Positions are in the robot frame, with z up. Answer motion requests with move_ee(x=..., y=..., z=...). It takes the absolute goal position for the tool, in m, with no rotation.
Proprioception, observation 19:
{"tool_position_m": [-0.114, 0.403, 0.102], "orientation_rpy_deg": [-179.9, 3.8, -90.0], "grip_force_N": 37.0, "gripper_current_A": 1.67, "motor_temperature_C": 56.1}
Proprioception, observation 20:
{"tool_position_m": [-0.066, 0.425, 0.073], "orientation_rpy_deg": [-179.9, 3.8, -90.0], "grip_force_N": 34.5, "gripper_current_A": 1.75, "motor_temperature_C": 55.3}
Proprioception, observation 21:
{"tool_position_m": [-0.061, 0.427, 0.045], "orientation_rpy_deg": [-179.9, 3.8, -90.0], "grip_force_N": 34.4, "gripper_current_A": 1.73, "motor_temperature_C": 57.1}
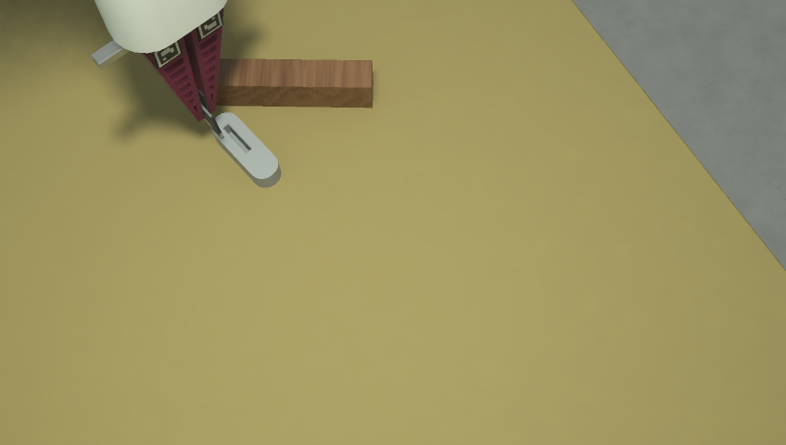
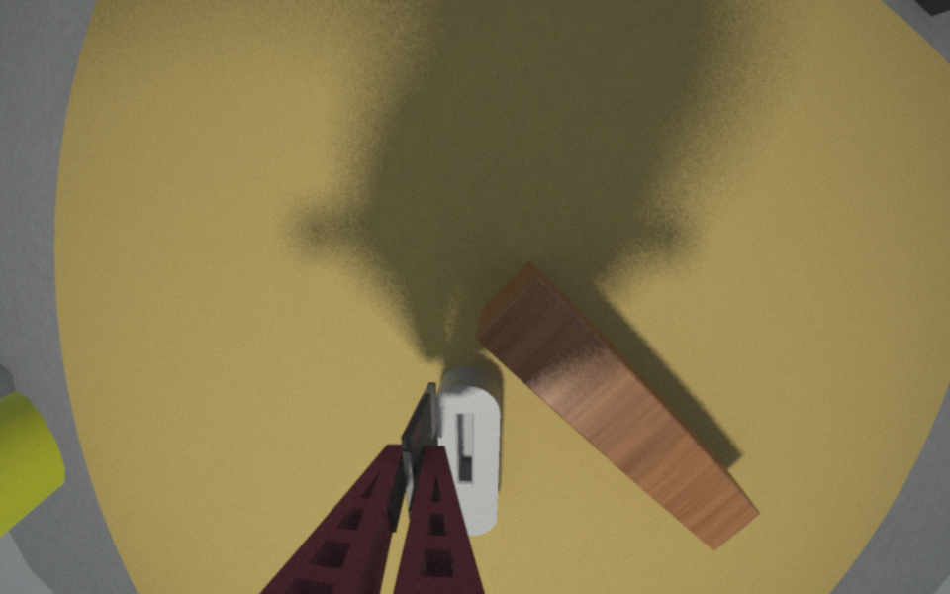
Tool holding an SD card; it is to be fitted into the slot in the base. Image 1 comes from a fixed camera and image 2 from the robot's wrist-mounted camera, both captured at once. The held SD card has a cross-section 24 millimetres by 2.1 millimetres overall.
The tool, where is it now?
[-0.061, 0.427, 0.045]

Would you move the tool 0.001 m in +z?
move_ee(x=-0.061, y=0.427, z=0.046)

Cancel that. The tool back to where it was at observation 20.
move_ee(x=-0.066, y=0.425, z=0.073)
